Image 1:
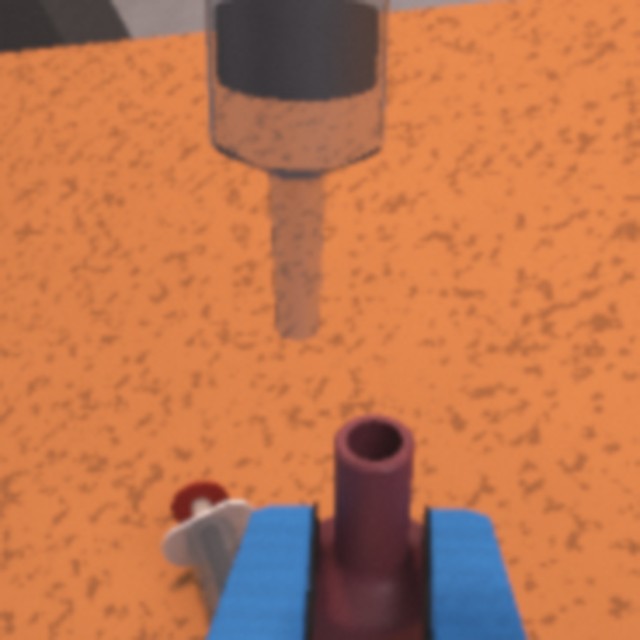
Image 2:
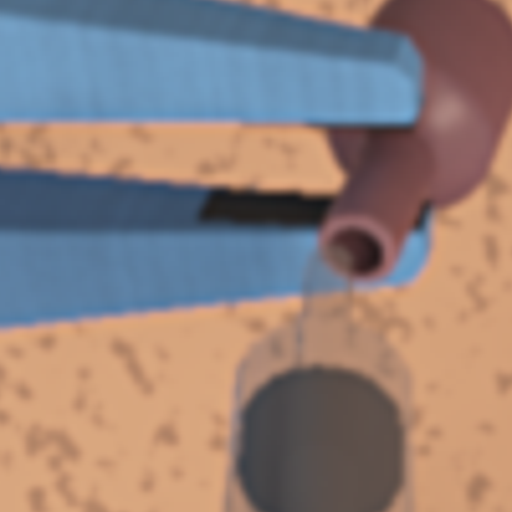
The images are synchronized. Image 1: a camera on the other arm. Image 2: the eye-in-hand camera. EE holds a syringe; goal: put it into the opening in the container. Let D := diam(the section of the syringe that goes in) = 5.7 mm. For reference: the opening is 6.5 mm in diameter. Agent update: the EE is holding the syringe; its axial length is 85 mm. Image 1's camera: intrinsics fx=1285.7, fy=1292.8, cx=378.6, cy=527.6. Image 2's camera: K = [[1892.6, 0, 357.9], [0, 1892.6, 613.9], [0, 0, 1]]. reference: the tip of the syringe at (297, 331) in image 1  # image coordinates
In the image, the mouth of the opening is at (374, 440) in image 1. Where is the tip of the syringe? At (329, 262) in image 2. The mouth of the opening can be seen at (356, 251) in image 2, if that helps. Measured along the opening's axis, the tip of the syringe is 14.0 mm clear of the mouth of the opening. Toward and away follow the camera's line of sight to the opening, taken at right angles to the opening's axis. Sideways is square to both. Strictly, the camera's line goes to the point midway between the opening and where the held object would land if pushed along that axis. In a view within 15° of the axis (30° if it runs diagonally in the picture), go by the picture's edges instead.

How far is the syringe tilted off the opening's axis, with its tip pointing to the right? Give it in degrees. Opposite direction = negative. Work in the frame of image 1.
-1
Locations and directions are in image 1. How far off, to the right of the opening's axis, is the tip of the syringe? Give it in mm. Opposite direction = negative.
-8
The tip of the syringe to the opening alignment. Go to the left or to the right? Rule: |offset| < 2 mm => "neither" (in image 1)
right
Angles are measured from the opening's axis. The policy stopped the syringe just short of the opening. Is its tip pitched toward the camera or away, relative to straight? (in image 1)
Its tip is pitched toward the camera.
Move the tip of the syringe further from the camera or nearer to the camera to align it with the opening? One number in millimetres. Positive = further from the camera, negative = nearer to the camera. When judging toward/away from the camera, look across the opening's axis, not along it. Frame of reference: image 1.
-2
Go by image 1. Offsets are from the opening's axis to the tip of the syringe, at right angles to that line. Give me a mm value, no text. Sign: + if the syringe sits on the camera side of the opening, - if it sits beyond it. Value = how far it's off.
-2
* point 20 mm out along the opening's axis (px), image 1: (379, 298)
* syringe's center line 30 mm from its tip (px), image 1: (297, 30)
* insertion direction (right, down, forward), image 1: [-0.03, 0.66, 0.75]
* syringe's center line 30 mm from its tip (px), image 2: (320, 460)
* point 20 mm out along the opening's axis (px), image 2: (304, 364)
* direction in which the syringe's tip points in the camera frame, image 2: [0.01, -0.72, 0.69]
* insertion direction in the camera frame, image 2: [0.27, -0.71, 0.66]
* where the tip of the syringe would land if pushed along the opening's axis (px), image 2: (365, 185)
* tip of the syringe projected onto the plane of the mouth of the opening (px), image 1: (299, 427)
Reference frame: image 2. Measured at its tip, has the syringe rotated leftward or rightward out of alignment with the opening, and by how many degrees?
Leftward, 13°
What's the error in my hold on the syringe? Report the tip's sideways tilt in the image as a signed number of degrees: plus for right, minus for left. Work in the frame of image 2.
-13°
